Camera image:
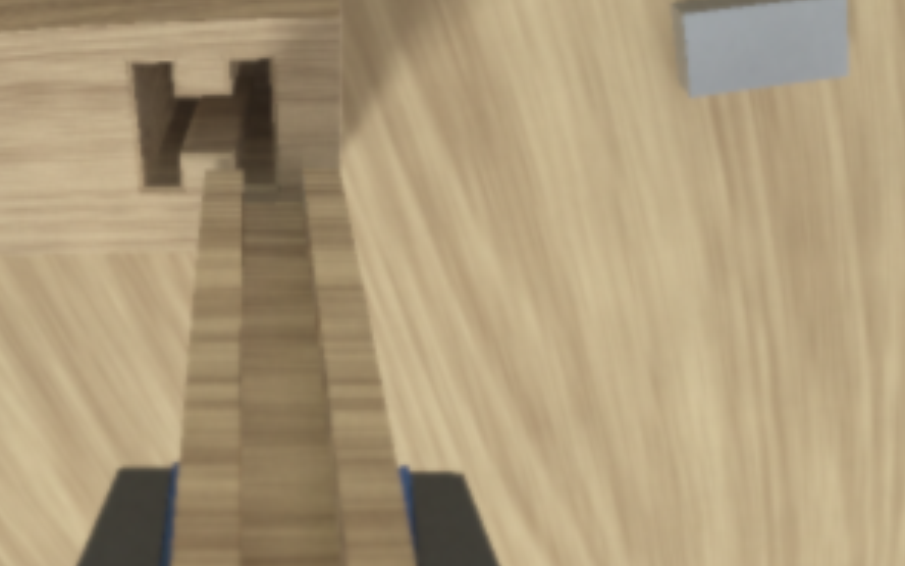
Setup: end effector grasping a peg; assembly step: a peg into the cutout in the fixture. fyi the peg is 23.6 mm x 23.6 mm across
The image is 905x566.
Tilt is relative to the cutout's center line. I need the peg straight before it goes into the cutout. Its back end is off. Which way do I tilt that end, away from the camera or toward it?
Away from the camera.
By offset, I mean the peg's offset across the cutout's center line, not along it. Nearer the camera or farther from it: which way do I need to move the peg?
Nearer the camera.
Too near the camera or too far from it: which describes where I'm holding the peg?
Too far from it.
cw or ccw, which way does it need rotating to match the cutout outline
ccw
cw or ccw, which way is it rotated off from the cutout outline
cw
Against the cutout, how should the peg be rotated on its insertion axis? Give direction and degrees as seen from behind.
Anticlockwise 2°
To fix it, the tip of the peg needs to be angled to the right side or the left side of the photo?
It needs to be angled to the right side.
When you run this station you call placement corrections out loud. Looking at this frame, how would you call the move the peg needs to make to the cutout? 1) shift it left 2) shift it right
1
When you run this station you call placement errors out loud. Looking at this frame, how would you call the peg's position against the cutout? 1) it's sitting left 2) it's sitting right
2
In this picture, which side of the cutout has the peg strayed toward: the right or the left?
It has strayed toward the right.
